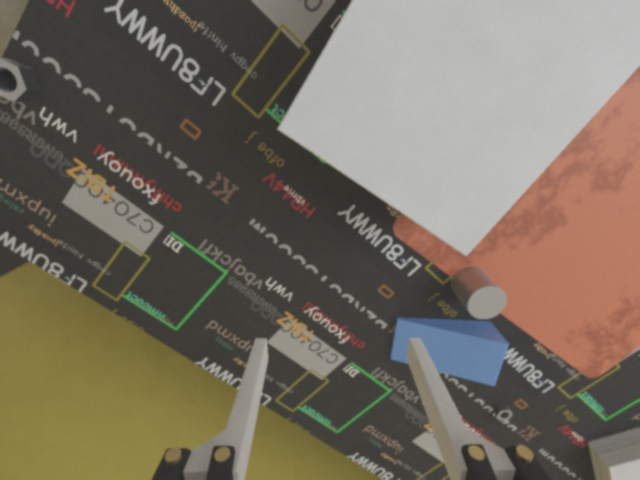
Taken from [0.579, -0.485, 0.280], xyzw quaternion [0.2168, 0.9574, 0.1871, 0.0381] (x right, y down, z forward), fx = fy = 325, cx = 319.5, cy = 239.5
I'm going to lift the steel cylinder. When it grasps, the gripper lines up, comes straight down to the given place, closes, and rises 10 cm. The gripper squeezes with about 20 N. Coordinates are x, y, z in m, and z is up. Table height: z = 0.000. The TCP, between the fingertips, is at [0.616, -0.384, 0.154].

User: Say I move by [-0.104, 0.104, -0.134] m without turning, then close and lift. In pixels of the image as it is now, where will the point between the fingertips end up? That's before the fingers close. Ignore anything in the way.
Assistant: [477, 291]

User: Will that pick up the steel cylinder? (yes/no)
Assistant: yes

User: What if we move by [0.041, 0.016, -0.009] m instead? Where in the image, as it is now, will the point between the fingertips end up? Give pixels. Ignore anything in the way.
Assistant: [280, 385]

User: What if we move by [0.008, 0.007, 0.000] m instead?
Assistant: [328, 363]

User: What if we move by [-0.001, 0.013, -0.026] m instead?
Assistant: [346, 334]

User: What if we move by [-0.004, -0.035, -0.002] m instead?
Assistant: [314, 287]
